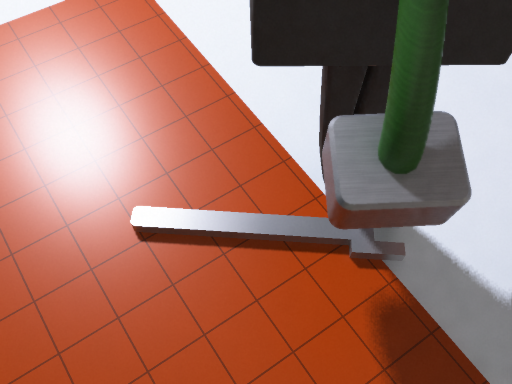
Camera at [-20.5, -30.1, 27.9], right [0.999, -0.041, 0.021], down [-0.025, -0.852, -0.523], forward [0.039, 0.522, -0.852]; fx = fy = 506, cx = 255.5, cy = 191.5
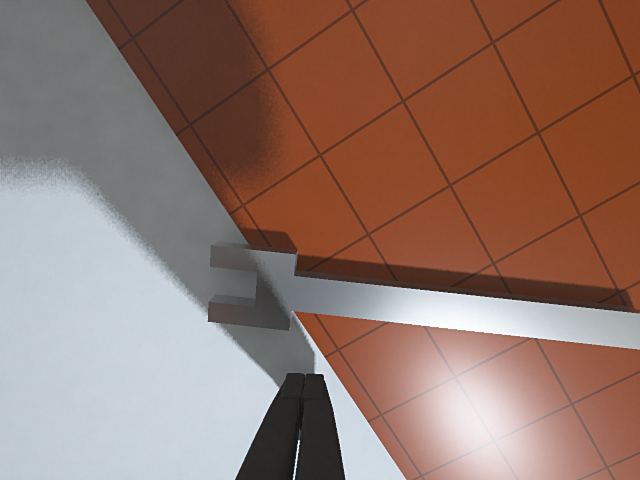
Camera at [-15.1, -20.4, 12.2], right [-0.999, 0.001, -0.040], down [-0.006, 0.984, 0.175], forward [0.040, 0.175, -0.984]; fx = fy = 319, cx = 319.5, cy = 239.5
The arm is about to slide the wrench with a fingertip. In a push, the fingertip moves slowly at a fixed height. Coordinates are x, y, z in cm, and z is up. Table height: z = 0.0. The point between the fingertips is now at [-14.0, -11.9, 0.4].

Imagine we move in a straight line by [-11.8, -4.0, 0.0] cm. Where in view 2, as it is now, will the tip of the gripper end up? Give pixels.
[619, 304]

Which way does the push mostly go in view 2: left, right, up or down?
right

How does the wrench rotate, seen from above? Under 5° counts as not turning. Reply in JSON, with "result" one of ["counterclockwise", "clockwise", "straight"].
{"result": "counterclockwise"}
